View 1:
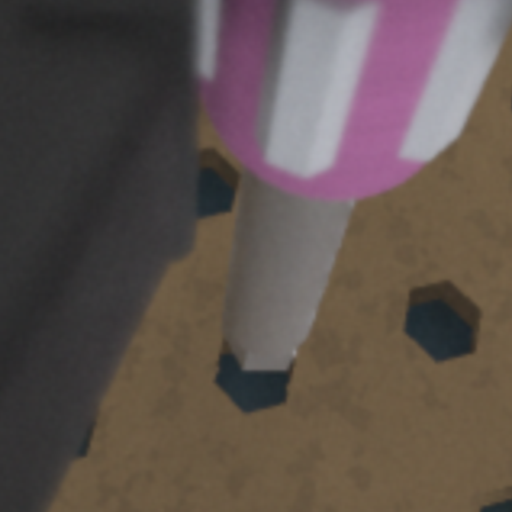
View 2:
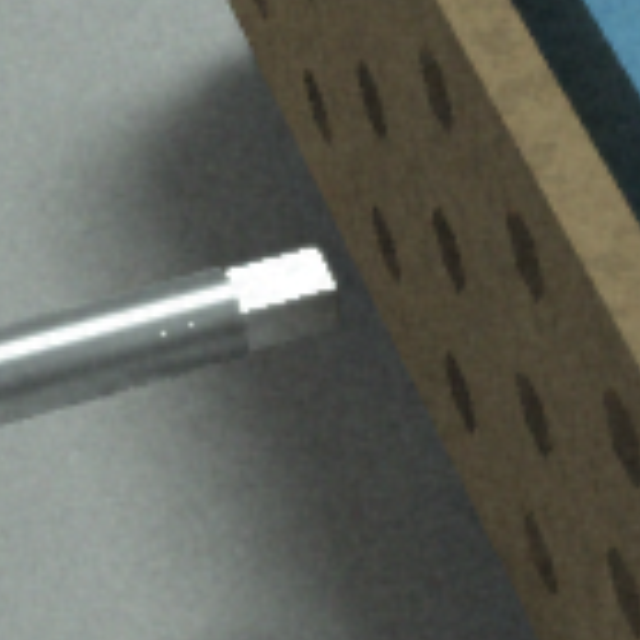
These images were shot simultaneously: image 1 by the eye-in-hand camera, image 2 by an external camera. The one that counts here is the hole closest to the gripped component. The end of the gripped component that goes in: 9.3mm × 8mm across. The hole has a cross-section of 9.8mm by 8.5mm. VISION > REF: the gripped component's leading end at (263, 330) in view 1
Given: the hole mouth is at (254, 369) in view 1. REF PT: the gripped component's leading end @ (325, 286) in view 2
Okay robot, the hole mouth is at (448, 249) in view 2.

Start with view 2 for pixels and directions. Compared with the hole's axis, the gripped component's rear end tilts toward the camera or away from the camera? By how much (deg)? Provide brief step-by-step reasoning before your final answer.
If it were straight, the gripped component would be seen about 81° from end-on
It's seen about 74° from end-on
Its rear end leans 81 - 74 = 7° toward the camera, so its leading end points away from the camera
=> 7° toward
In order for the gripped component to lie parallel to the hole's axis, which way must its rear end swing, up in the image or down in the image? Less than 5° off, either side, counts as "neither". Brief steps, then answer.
Leading end at (325, 286)
20 mm back along its center line: (132, 339)
If it were straight, that would be at (130, 347)
The difference has a component of 6.8 px up in the image
At about 10.39 px/mm, that's 6.8 / 10.39 = 0.7 mm
Its rear end leans asin(0.7 / 20) = 2° that way, so its leading end points down in the image
=> neither
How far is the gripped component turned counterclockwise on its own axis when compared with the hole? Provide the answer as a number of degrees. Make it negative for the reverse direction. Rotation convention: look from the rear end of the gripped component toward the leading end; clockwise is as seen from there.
-14
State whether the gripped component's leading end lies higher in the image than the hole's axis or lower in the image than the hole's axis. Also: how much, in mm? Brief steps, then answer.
Leading end at (325, 286), hole at (448, 249)
Gap along the axis ≈ 12.9 mm
Pushed straight in, it lands at (448, 248)
Its miss has a component of 0.4 px up in the image
Scale that way ≈ 10.1 px/mm
Offset = 0.4 / 10.1 = 0.0 mm
=> 0.0 mm
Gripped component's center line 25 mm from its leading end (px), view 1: (277, 272)
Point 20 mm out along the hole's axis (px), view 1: (268, 305)
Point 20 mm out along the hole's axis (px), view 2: (257, 308)
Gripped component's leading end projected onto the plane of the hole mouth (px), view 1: (254, 370)
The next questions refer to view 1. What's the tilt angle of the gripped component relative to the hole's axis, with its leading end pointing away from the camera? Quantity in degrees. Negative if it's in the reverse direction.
+7
